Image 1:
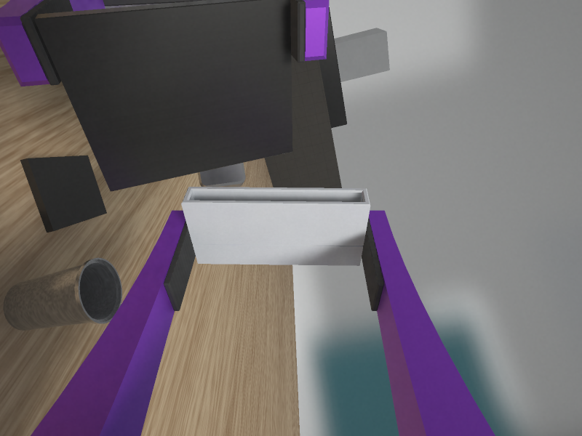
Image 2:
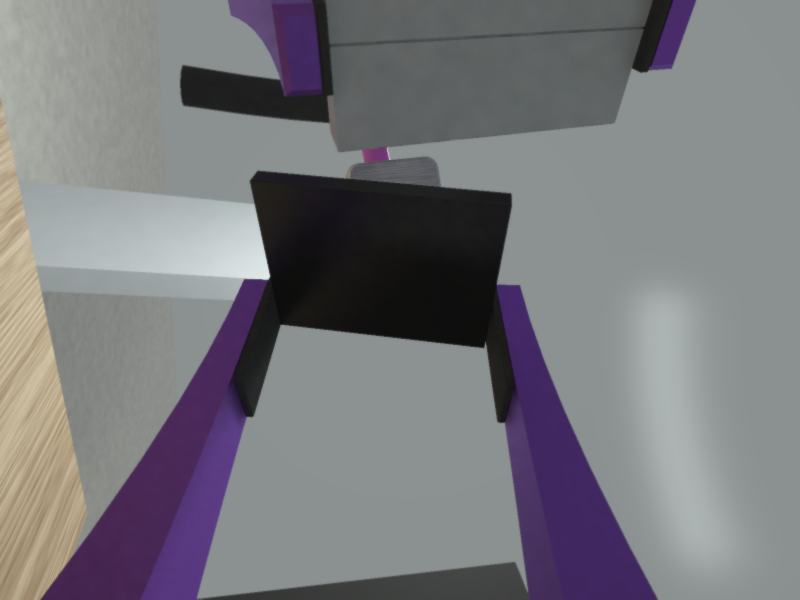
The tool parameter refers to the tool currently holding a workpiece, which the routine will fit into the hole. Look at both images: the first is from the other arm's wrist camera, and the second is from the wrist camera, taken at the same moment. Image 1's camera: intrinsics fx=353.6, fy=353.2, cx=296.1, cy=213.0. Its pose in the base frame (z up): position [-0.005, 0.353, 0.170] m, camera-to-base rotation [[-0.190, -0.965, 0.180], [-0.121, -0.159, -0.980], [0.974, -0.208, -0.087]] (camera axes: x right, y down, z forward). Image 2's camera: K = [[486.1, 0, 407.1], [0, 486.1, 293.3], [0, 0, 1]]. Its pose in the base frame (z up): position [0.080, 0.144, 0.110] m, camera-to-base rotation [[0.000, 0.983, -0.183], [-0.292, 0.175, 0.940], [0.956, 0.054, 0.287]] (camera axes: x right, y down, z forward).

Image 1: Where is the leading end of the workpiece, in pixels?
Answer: (206, 166)

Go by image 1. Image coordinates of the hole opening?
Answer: (276, 195)

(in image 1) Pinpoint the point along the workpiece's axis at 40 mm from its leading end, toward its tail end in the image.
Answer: (179, 35)

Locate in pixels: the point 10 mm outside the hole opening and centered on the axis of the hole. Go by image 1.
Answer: (275, 171)

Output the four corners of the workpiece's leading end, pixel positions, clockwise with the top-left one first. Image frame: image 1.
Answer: (110, 183), (287, 145), (292, 152), (110, 192)

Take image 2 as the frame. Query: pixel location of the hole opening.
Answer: (476, 128)

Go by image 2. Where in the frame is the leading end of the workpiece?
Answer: (379, 186)

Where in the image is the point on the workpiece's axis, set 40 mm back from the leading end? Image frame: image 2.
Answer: (381, 313)

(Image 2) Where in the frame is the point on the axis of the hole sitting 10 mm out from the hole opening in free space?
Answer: (472, 169)

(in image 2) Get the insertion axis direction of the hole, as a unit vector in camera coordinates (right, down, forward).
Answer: [0.02, -0.74, -0.67]

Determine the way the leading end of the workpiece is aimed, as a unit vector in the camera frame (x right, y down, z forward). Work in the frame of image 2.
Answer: [0.02, -0.74, -0.67]

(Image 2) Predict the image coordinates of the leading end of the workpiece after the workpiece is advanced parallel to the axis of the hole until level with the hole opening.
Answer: (378, 141)

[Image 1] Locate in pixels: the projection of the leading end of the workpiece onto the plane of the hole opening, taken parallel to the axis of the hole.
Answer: (211, 192)

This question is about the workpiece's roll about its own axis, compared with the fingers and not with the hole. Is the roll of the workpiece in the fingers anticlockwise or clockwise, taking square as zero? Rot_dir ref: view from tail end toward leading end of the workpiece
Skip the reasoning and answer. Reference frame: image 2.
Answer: Anticlockwise

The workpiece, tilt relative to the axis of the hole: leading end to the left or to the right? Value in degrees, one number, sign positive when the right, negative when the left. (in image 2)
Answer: 0.3

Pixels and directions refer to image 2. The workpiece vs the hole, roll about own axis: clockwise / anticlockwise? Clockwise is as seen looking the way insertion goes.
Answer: Anticlockwise

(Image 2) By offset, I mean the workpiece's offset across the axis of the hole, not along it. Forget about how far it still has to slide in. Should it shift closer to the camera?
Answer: No

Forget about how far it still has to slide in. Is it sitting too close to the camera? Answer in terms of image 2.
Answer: Yes
